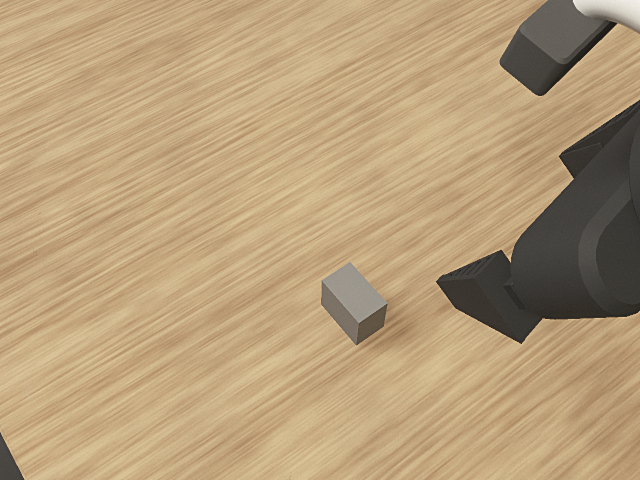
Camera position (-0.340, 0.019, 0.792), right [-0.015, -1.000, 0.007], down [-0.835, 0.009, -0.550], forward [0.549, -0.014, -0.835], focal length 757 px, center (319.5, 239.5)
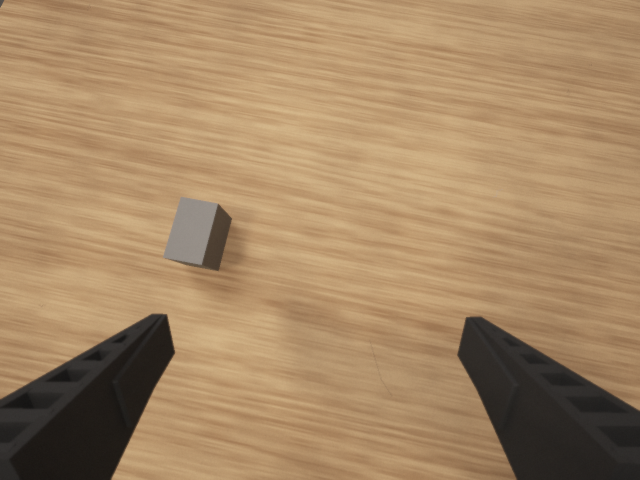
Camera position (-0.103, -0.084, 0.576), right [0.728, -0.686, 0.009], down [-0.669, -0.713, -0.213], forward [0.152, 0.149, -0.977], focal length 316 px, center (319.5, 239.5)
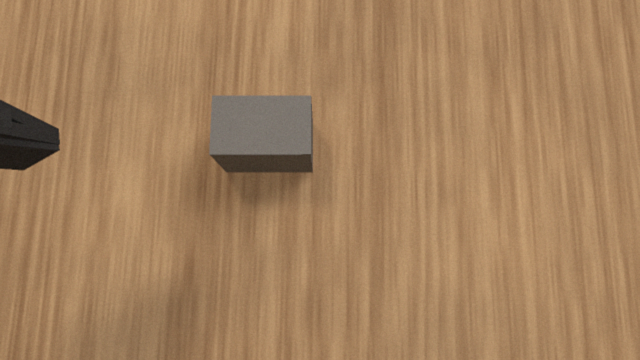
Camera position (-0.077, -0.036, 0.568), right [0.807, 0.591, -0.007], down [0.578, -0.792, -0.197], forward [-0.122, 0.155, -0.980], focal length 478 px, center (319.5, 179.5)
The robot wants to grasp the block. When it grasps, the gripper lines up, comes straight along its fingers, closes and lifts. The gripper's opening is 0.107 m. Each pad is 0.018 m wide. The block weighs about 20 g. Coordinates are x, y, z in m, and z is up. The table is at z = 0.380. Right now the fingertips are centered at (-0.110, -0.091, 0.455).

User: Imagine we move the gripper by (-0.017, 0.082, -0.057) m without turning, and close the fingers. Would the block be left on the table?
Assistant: No.

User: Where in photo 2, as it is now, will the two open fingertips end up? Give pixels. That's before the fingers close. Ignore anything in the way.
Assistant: (104, 239) and (290, 241)
